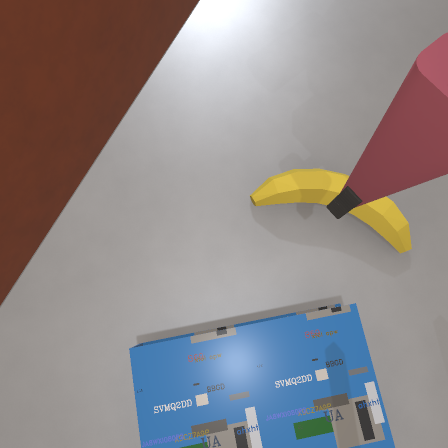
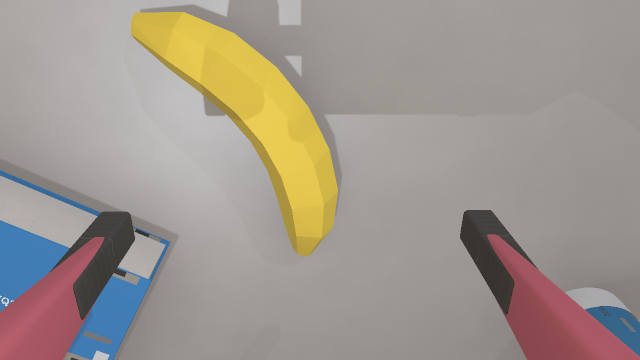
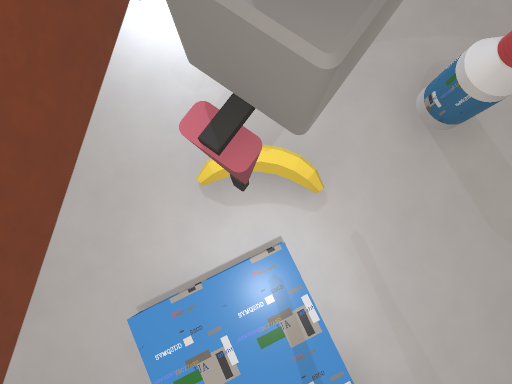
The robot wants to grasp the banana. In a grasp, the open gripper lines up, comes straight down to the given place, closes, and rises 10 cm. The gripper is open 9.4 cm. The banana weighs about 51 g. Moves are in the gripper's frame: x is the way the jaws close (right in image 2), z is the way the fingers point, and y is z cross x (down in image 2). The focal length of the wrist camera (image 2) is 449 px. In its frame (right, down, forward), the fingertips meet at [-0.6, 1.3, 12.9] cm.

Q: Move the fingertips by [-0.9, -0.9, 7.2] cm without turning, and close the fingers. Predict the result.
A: It's held firmly, and lifts cleanly.

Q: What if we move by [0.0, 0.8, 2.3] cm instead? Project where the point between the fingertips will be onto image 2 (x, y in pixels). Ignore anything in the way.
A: [300, 210]

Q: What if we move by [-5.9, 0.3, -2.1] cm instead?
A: [57, 280]

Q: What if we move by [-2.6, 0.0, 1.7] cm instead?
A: [218, 199]

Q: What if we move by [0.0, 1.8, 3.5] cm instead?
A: [300, 219]

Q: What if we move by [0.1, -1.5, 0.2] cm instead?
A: [303, 174]

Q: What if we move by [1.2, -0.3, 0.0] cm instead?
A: [340, 215]
